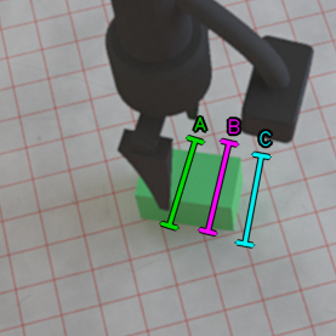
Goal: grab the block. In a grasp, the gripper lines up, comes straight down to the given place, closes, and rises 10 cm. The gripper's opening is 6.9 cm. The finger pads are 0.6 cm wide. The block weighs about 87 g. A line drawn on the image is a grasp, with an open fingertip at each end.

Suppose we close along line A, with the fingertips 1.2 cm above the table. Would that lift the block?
Yes.
